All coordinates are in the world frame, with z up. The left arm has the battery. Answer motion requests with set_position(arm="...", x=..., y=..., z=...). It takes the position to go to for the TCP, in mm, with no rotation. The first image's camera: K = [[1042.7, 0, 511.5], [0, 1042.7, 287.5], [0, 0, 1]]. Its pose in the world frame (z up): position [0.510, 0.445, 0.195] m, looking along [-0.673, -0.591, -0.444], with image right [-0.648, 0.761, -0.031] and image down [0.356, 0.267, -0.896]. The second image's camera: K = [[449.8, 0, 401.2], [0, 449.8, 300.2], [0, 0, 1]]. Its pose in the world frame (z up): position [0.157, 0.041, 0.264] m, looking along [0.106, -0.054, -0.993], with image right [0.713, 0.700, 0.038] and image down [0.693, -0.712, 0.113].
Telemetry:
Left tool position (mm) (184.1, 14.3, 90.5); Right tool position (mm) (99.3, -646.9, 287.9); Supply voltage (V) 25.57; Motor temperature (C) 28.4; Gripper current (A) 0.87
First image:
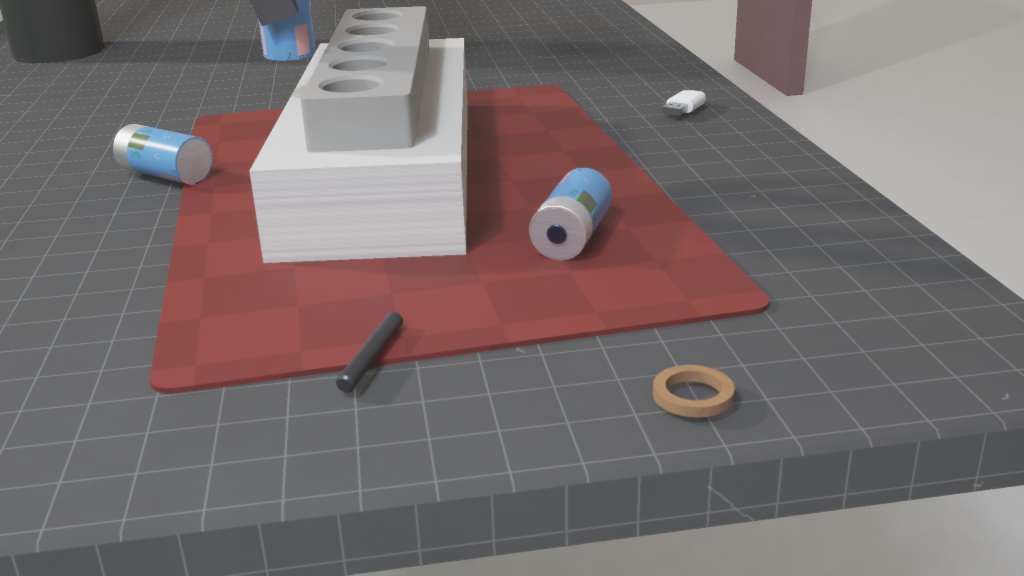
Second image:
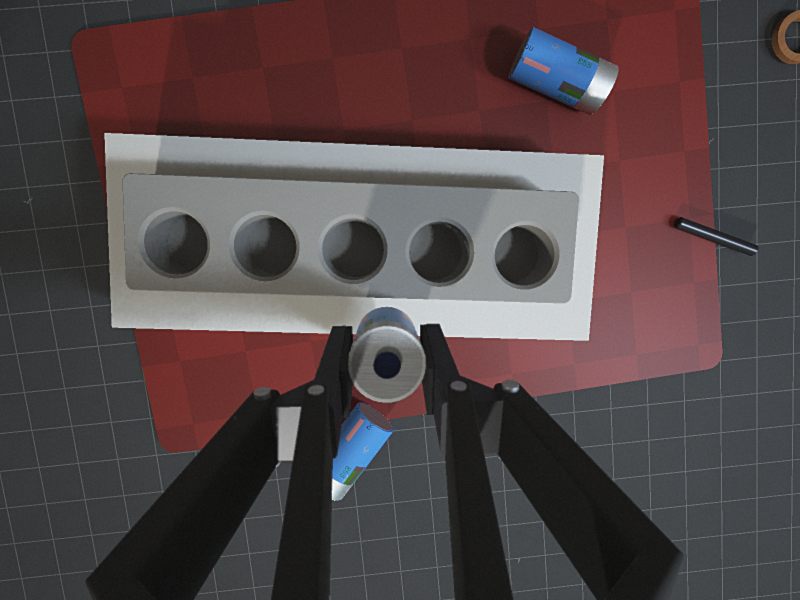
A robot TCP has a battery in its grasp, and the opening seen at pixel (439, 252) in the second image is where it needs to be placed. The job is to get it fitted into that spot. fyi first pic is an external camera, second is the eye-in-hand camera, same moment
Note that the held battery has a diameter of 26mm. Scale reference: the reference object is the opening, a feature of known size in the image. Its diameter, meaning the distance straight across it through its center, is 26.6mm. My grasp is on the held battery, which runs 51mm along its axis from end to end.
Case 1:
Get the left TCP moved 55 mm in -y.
set_position(arm="left", x=184.1, y=-40.7, z=90.5)
